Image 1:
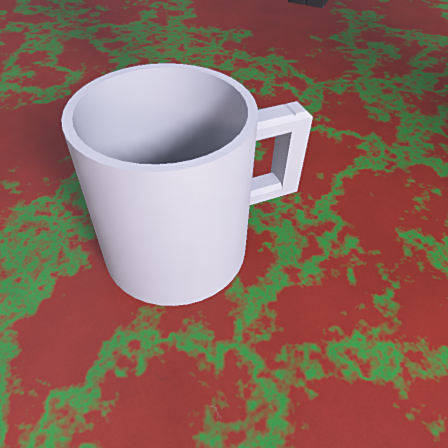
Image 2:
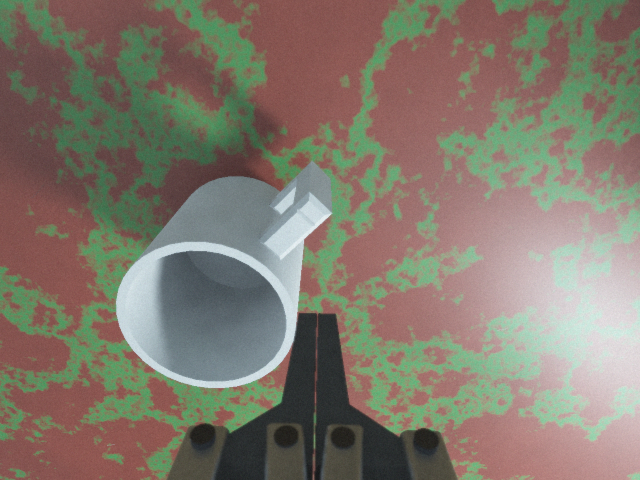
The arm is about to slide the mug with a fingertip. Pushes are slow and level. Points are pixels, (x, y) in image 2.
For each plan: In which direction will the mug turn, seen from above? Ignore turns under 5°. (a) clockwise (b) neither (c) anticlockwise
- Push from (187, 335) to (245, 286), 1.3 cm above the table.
c
